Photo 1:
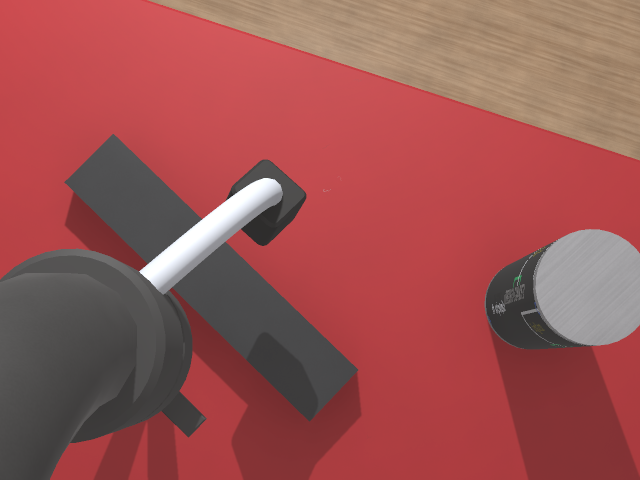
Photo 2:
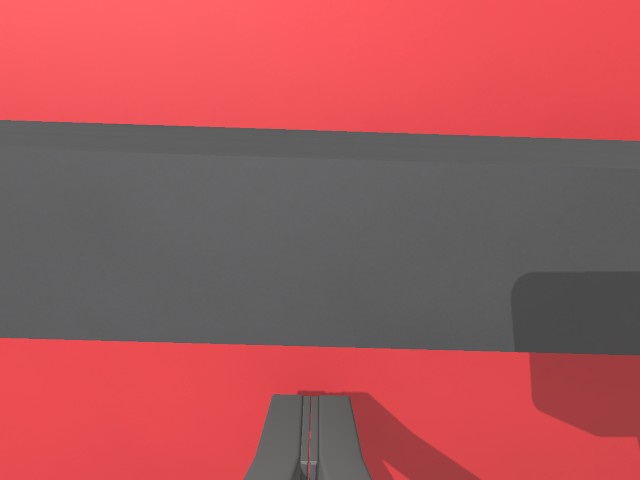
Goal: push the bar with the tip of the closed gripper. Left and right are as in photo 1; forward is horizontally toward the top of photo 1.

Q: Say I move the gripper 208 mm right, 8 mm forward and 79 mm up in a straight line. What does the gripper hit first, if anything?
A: The can
